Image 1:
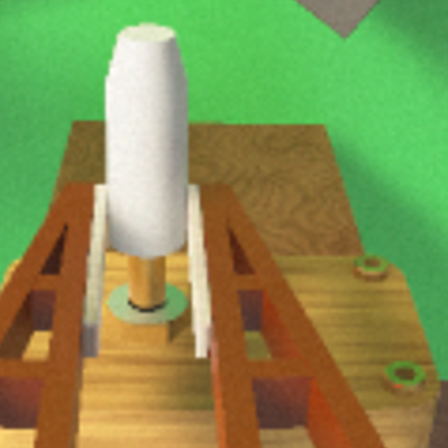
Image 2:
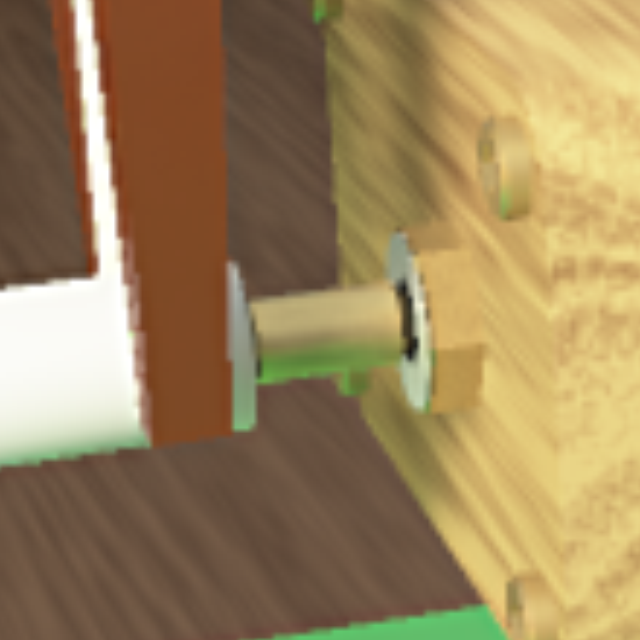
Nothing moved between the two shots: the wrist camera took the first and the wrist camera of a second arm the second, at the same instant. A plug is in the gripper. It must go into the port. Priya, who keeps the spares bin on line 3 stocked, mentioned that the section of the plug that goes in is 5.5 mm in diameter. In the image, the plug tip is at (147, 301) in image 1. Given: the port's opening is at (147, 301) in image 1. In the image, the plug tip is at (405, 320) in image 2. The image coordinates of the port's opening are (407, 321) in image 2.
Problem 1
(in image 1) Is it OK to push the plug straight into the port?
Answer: Yes. It's lined up and straight, so slide it straight in.
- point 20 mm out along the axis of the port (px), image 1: (147, 182)
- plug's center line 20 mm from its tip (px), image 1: (147, 181)
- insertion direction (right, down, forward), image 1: [0.00, 0.93, 0.37]
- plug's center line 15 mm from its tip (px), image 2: (178, 352)
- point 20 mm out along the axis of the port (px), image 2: (102, 364)
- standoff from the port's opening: 0.2 mm
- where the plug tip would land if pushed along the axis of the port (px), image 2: (407, 320)
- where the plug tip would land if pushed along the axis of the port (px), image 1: (147, 301)
